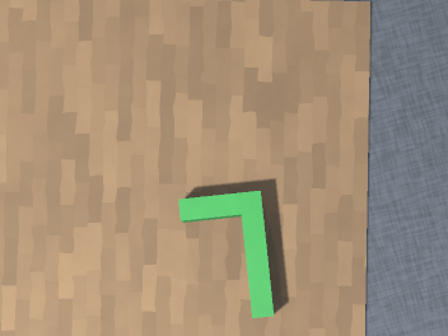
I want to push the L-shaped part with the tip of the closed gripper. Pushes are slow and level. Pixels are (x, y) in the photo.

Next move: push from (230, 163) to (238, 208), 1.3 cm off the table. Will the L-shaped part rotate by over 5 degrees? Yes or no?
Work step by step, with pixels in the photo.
In the photo, it goes mostly down.
The center of mass is at (241, 239).
The push's line passes through the center of mass.
Pushing down, through the center of mass, slides it with almost no turn.
Answer: No
